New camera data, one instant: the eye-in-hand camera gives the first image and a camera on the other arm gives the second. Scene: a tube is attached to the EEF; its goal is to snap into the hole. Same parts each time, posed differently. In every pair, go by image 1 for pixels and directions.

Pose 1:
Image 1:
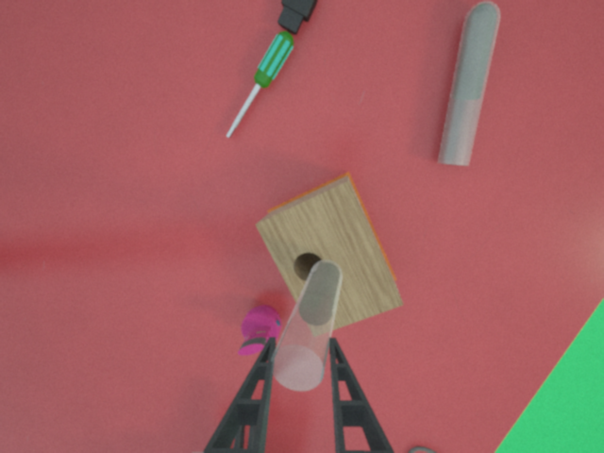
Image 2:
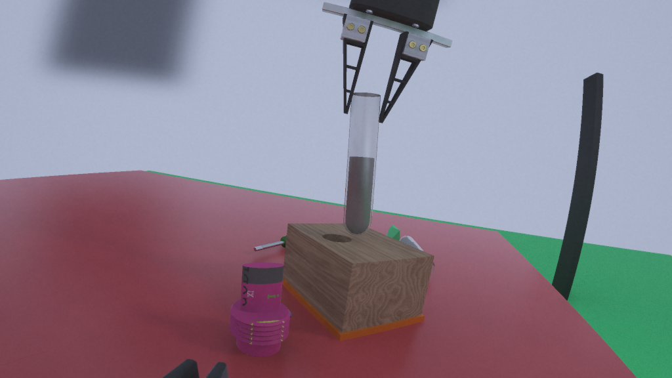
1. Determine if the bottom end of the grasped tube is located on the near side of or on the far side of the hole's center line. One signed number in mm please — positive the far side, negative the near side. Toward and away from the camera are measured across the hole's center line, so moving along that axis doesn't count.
-3.0

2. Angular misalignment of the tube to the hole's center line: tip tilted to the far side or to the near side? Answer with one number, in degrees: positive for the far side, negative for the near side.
-1
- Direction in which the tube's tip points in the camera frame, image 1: [0.19, -0.27, 0.94]

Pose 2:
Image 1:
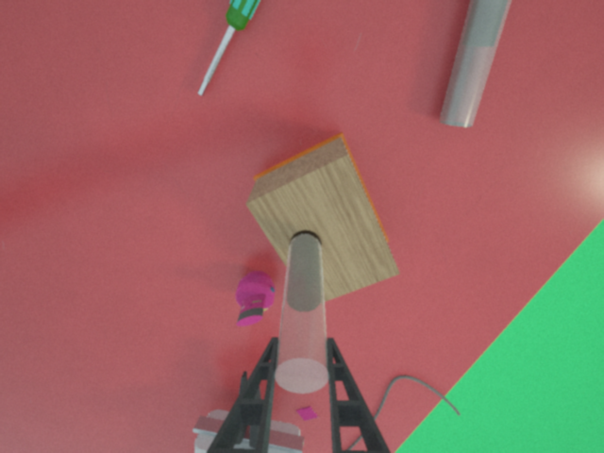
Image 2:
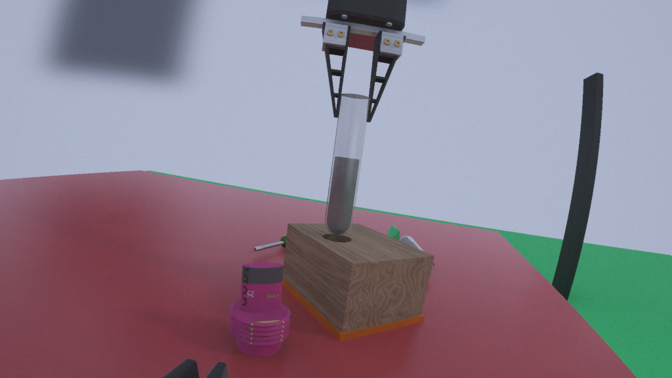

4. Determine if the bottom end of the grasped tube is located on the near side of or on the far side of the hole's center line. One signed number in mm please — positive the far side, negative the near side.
-2.7

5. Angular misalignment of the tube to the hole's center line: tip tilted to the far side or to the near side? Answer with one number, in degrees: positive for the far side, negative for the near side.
0
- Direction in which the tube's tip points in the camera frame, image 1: [0.01, -0.50, 0.87]

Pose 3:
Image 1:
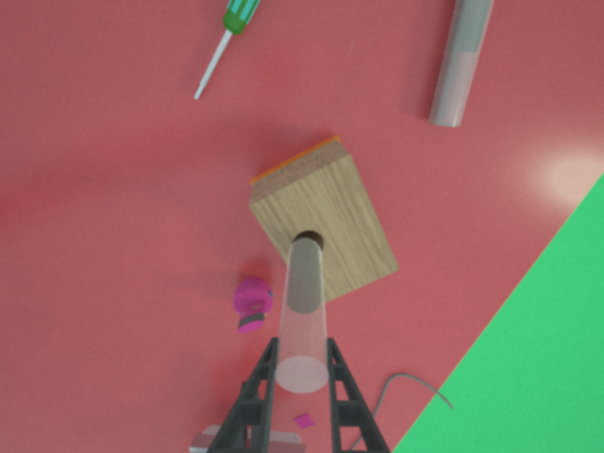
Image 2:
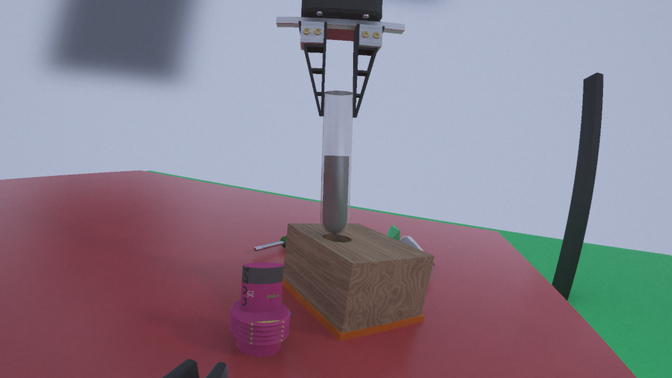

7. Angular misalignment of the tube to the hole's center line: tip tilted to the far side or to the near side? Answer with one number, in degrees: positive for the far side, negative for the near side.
+1
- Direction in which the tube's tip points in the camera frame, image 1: [0.01, -0.46, 0.89]

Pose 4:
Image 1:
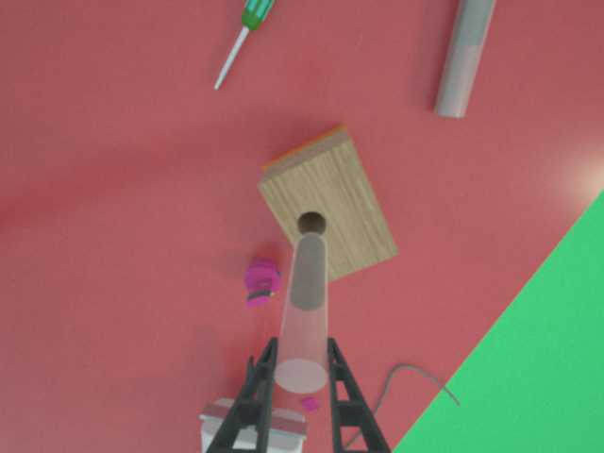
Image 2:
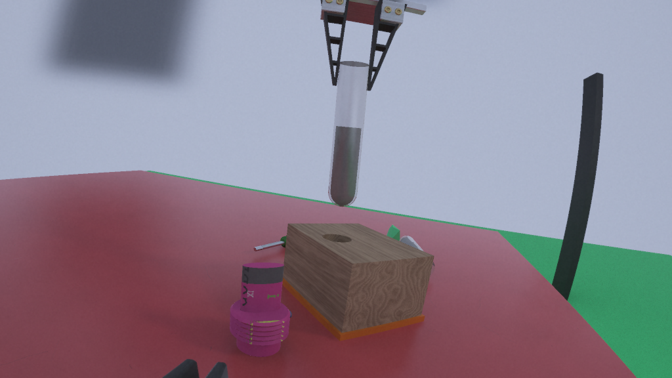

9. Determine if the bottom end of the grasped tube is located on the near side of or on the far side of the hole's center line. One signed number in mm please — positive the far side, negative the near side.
0.0

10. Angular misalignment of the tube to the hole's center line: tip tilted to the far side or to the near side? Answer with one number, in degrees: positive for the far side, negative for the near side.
-3
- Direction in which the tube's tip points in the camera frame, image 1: [0.06, -0.51, 0.86]

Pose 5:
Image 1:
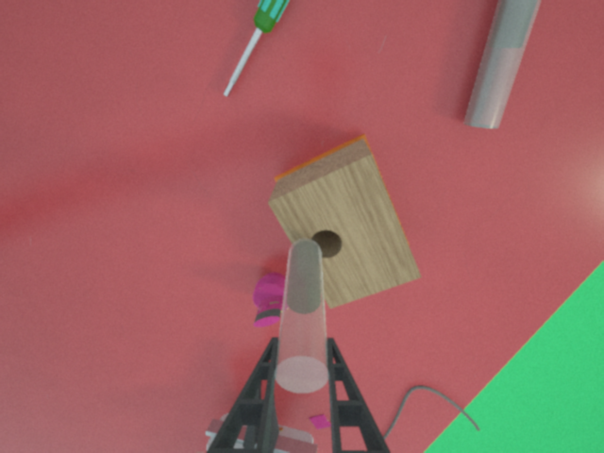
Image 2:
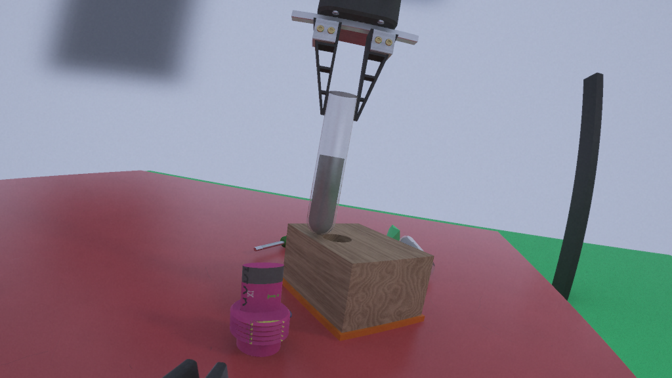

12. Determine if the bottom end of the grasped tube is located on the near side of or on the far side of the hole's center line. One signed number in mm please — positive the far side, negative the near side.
+1.8

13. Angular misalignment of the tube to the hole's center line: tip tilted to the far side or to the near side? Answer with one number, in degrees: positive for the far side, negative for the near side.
+1
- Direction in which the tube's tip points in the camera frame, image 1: [0.01, -0.46, 0.89]

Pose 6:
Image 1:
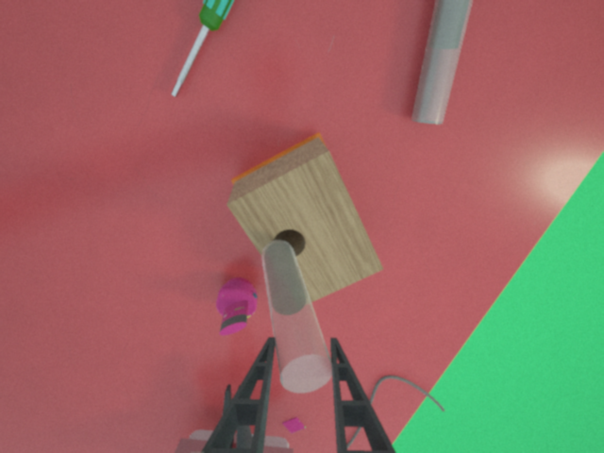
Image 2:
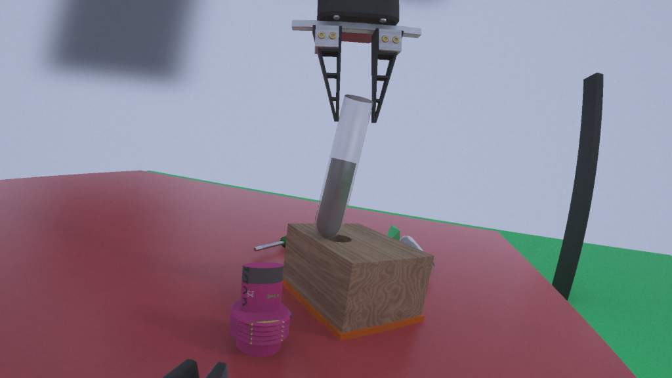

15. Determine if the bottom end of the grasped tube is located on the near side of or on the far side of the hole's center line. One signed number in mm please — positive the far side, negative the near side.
+2.8

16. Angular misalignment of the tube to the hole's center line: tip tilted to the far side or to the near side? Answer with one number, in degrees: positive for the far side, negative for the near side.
0
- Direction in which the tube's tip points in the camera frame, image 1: [-0.20, -0.45, 0.87]
